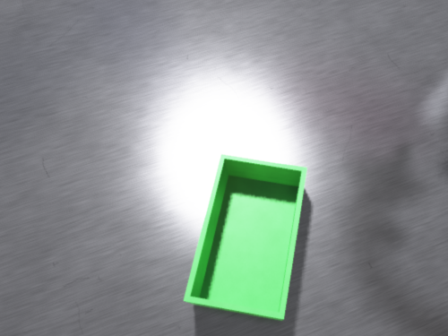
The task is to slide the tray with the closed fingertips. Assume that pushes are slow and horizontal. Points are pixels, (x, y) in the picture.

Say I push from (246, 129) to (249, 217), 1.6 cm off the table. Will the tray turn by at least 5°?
No.
